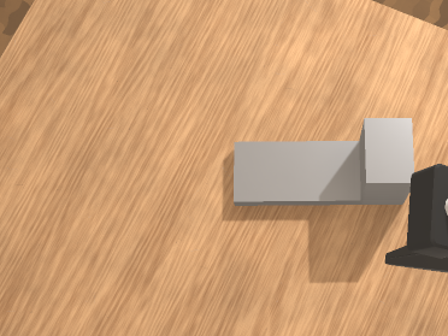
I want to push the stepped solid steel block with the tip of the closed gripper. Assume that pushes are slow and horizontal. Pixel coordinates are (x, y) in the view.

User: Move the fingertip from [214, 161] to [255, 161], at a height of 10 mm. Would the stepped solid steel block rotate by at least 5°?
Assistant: No
